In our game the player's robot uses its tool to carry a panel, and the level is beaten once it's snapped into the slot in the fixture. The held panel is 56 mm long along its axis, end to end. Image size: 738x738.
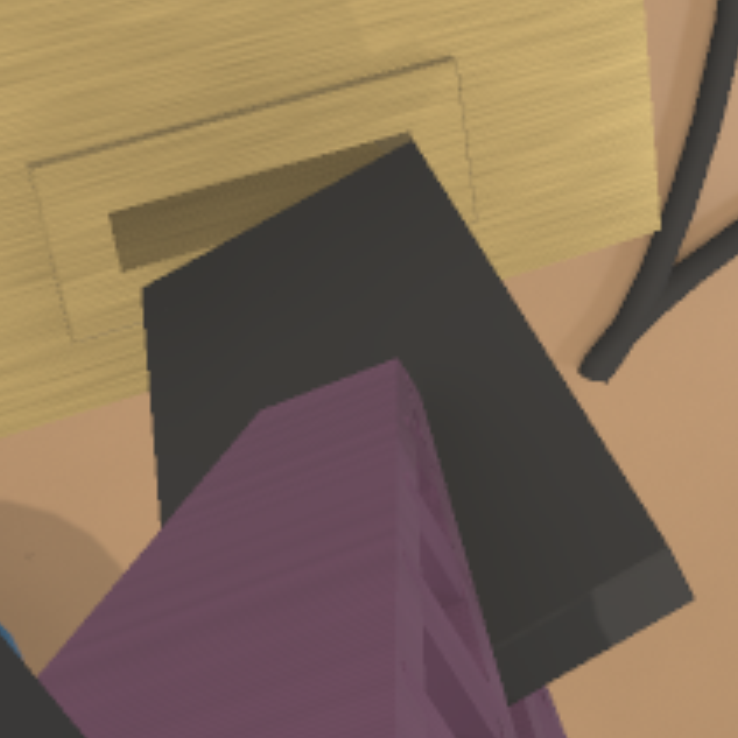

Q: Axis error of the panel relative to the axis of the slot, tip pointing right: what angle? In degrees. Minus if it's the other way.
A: 7
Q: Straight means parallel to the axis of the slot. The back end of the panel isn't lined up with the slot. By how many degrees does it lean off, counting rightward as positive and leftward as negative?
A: -7°
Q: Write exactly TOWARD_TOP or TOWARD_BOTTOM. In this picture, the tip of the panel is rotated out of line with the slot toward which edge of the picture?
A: TOWARD_TOP
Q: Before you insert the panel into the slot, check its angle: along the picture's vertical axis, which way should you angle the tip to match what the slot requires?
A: Down
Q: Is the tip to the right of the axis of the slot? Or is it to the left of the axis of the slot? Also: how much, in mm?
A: 0 mm
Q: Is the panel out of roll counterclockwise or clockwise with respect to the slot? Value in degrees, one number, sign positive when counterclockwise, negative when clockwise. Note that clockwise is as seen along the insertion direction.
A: 18
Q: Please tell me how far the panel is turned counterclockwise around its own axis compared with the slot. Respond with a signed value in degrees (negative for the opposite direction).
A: 18
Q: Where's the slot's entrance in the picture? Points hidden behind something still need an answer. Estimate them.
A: (270, 199)
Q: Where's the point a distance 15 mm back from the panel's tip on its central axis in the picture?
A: (314, 311)
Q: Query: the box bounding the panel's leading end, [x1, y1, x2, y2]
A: [140, 138, 430, 320]
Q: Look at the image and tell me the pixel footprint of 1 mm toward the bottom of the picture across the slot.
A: 9.2
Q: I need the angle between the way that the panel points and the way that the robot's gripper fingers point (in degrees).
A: 13
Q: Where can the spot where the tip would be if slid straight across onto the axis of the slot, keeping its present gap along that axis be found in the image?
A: (286, 223)
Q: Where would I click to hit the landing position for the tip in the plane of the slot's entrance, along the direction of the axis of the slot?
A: (271, 205)
